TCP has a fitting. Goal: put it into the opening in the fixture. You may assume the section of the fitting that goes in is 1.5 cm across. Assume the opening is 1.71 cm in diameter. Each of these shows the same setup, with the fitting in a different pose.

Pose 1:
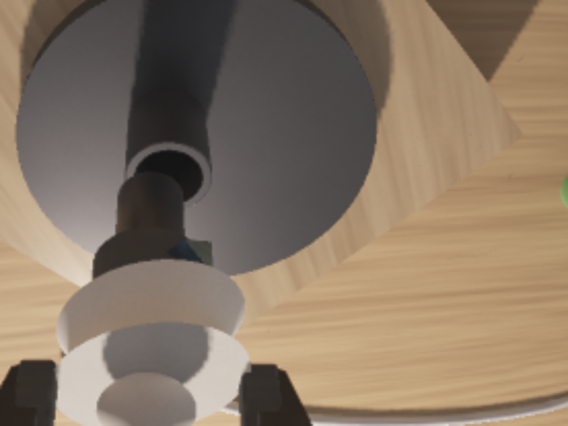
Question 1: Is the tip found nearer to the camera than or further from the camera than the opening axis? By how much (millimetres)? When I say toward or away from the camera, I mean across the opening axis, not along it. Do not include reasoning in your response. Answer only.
Nearer, 4.0 mm
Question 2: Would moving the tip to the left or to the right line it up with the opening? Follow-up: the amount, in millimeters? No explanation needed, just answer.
Right, 4.3 mm
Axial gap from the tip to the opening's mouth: 12.0 mm

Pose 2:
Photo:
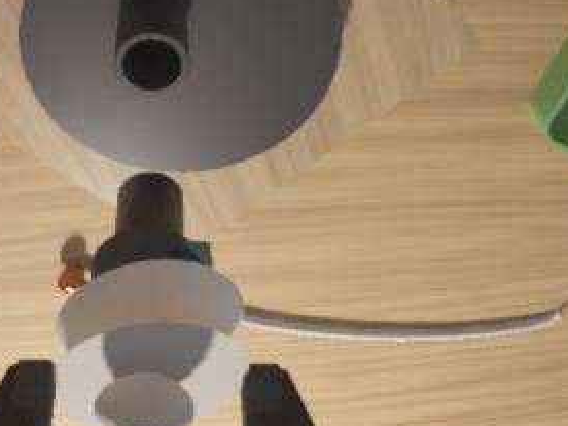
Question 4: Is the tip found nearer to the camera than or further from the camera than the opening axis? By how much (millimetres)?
Further, 4.0 mm
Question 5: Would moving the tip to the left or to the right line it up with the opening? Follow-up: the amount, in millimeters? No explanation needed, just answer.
Left, 0.3 mm
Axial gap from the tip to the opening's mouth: 51.0 mm

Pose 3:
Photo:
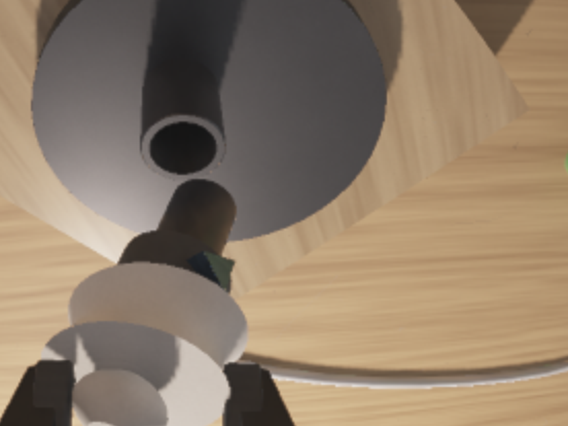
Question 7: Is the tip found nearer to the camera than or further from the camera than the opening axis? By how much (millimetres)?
Nearer, 1.4 mm
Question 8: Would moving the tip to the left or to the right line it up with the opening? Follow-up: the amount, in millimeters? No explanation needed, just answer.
Left, 4.5 mm
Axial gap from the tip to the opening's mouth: 22.2 mm

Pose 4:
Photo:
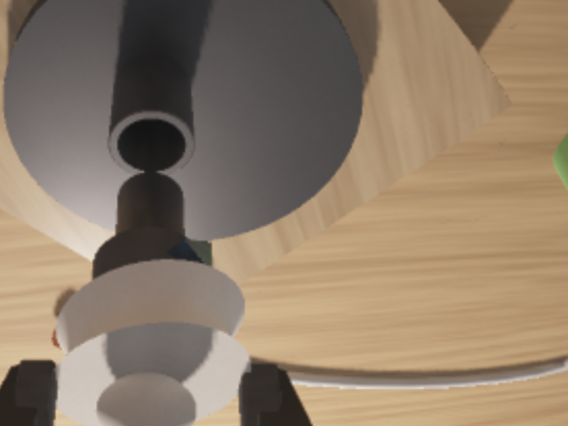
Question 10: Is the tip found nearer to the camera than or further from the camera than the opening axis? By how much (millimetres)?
0.0 mm
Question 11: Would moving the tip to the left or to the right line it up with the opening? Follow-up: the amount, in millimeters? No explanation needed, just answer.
0.0 mm
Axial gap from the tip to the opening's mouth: 18.7 mm

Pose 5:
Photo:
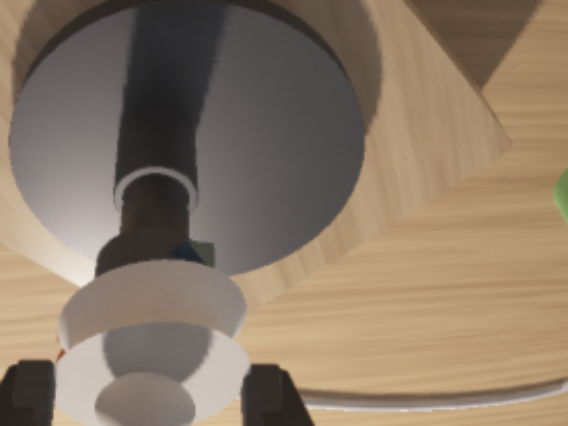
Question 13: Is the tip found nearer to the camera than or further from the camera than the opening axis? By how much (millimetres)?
Nearer, 11.1 mm
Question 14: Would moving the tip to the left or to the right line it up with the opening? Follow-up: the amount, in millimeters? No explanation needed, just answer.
0.0 mm
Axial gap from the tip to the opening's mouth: 11.4 mm

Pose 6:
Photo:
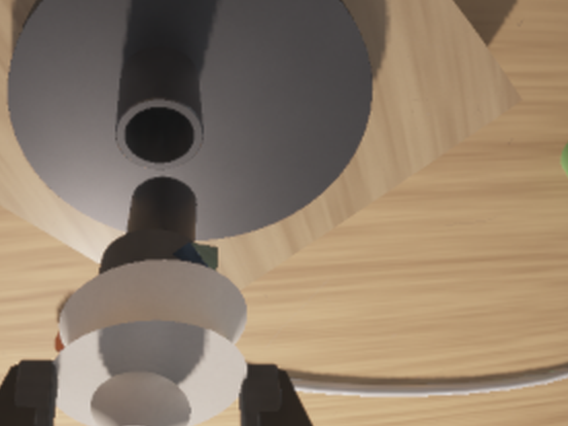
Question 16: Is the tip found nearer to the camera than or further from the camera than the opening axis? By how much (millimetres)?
Further, 5.7 mm
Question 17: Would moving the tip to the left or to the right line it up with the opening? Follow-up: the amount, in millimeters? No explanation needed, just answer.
Left, 1.1 mm
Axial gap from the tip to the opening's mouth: 17.6 mm
